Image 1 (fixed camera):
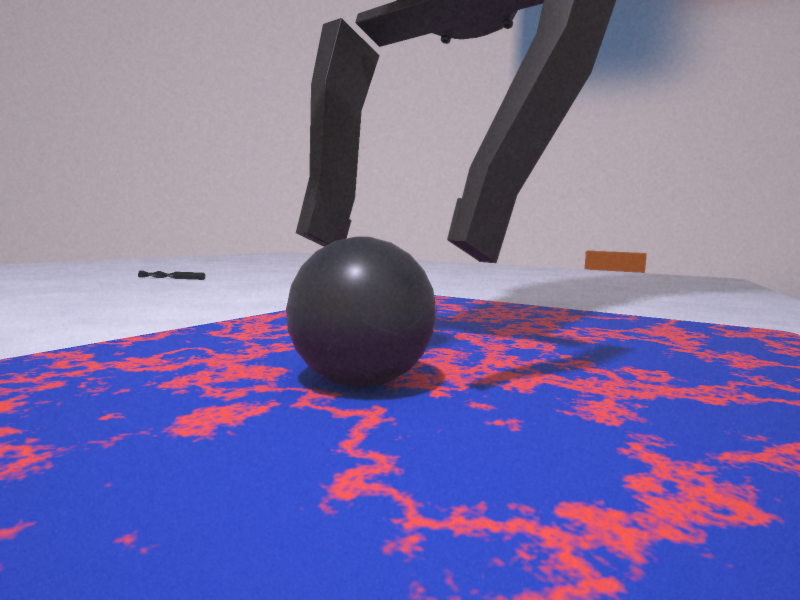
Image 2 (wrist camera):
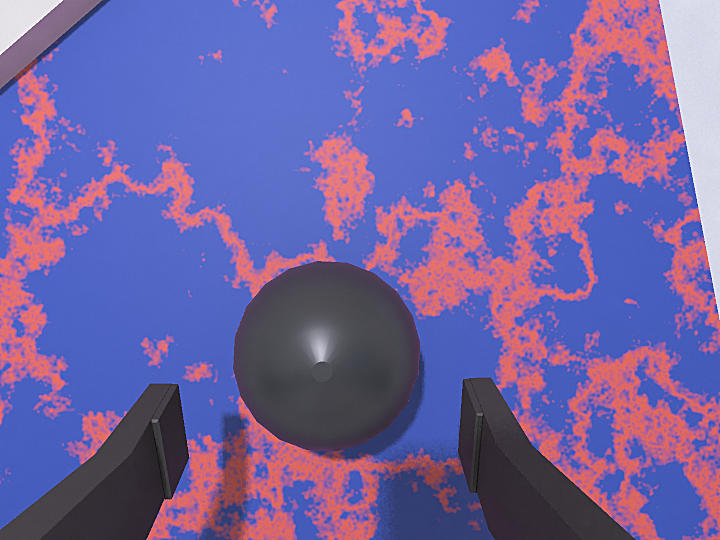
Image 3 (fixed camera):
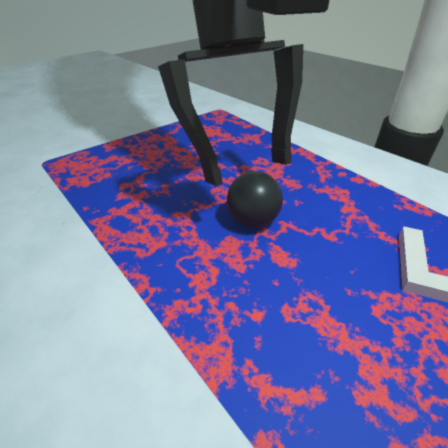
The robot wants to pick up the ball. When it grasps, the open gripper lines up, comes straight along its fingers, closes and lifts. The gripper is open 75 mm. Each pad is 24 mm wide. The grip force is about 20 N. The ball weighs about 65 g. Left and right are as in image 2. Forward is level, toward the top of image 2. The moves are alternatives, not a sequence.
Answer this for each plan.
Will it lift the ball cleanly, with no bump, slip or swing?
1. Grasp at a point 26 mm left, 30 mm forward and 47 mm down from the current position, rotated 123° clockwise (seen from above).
No.
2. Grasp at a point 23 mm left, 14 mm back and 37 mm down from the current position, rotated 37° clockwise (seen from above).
No.
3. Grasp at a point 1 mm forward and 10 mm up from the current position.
No.
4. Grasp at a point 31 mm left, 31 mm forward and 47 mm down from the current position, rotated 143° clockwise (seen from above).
No.
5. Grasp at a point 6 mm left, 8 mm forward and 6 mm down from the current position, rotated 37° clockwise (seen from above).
No.
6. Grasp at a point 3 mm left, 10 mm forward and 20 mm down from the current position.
Yes.
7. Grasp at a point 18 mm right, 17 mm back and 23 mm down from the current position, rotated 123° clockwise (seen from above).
No.
